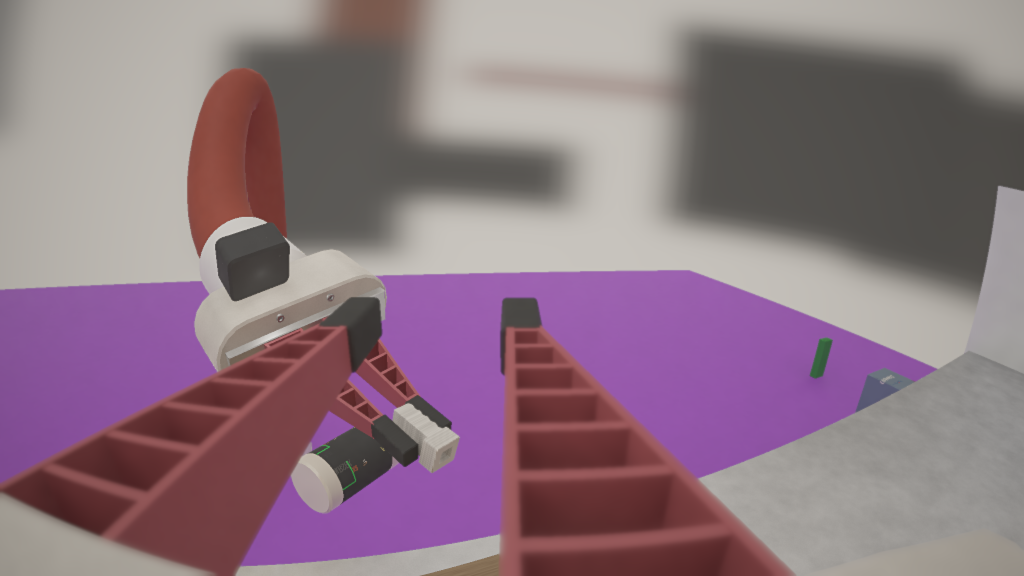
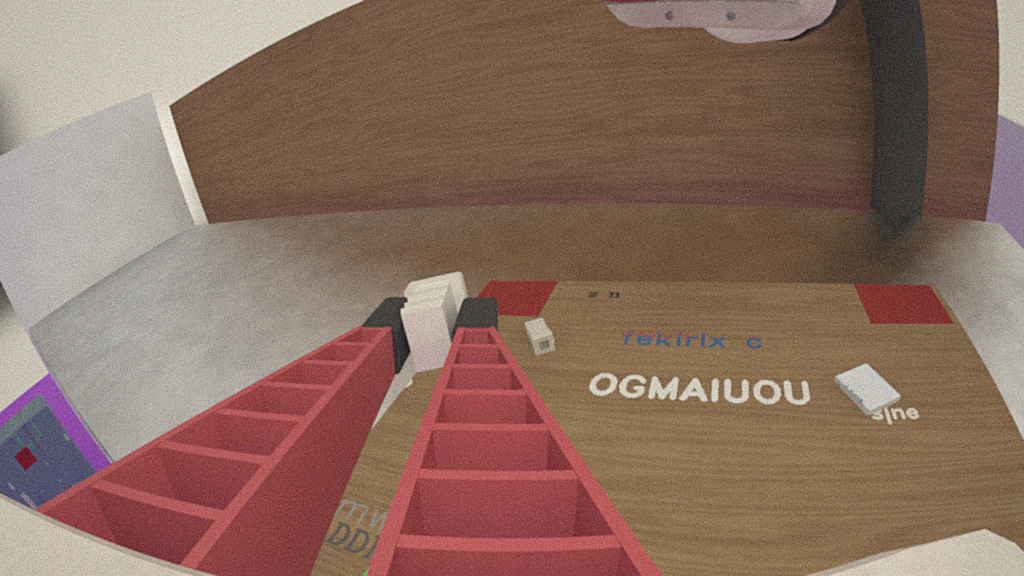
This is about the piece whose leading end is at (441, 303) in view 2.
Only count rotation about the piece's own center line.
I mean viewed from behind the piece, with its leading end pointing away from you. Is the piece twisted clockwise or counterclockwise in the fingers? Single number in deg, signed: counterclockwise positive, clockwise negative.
12
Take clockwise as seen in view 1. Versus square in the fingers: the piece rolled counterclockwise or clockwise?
Clockwise
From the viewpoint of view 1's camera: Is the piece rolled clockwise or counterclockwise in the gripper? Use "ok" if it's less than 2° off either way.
Clockwise
